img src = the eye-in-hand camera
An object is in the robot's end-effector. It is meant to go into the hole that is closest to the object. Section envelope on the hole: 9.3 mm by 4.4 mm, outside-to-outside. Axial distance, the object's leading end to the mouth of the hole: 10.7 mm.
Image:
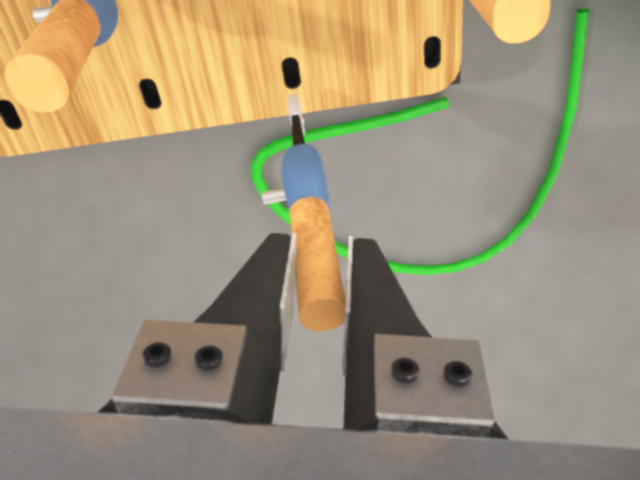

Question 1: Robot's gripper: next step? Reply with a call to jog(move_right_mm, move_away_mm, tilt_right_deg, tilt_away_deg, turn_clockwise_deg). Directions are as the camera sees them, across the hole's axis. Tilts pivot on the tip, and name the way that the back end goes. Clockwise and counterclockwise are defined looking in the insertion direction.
jog(0.1, -5.3, -1, -7, 2)
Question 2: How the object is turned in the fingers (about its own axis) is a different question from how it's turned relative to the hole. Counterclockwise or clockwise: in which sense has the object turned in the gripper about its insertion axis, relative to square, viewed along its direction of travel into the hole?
Counterclockwise
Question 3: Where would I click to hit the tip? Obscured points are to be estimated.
(294, 105)
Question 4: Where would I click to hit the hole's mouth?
(291, 73)
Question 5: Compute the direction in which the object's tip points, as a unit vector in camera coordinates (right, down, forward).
[-0.12, -0.72, 0.69]
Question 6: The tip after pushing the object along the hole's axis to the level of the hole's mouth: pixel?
(293, 89)
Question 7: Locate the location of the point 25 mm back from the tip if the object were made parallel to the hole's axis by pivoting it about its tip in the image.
(299, 149)
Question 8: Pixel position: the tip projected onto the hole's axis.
(293, 88)
